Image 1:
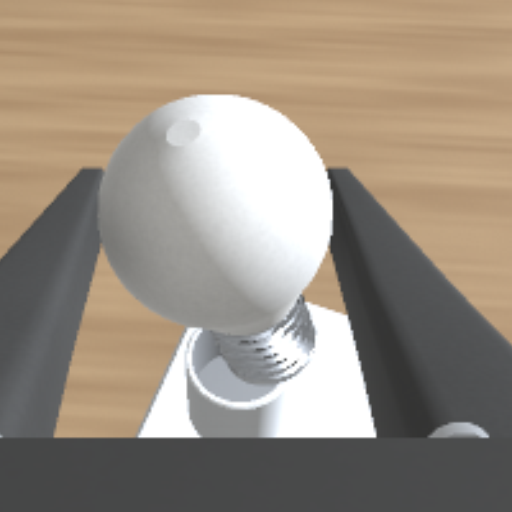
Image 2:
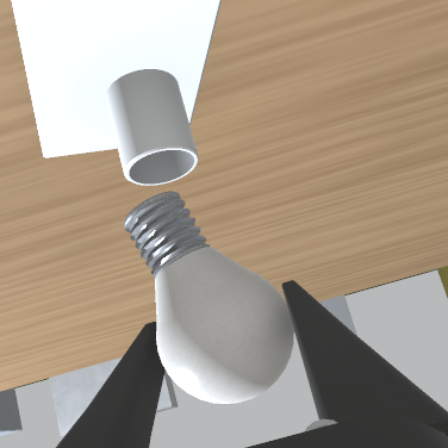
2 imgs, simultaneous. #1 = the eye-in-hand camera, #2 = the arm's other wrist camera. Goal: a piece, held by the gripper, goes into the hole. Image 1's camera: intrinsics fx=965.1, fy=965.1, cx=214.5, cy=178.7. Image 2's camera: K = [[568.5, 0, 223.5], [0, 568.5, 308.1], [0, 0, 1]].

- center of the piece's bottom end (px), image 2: (151, 209)

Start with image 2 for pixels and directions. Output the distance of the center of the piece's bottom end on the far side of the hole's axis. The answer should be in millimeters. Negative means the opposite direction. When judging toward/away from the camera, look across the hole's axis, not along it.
-2.2
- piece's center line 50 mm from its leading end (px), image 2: (250, 378)
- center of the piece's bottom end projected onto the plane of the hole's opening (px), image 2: (141, 168)

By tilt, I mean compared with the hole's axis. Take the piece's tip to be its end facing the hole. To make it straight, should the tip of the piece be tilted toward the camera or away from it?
The tip should be tilted 3.5° away from the camera.
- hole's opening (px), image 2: (162, 167)

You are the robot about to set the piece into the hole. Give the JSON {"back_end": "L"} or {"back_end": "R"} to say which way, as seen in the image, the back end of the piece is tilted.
{"back_end": "R"}

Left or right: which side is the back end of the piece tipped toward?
Right
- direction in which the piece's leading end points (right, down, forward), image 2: [-0.51, -0.85, 0.12]
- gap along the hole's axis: 11.5 mm
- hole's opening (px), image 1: (239, 357)
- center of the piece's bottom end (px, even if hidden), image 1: (269, 344)
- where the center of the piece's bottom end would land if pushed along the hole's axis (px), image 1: (266, 372)
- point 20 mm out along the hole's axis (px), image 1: (242, 306)

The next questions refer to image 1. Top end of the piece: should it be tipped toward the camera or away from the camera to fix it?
toward

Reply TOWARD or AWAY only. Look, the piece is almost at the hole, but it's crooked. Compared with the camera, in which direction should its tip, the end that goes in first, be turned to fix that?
AWAY

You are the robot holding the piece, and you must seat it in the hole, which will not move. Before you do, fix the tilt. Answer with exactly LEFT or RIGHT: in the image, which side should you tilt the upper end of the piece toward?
RIGHT

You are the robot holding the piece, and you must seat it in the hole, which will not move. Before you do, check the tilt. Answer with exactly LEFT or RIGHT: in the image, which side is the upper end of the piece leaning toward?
LEFT
